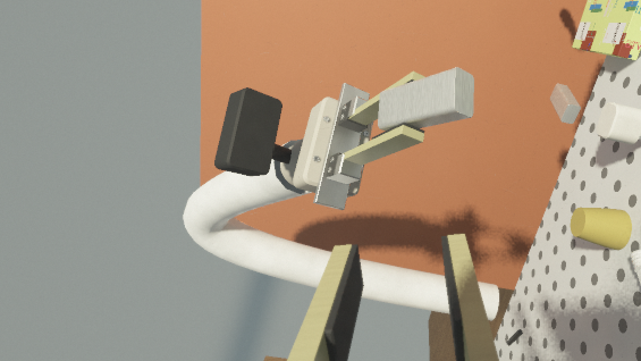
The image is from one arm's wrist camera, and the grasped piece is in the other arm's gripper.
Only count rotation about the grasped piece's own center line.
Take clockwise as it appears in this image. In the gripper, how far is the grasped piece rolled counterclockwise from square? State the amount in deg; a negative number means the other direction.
9
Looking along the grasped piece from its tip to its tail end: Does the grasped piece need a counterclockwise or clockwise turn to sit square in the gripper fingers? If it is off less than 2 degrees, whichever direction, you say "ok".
clockwise
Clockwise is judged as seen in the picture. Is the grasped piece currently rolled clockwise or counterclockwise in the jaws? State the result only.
counterclockwise
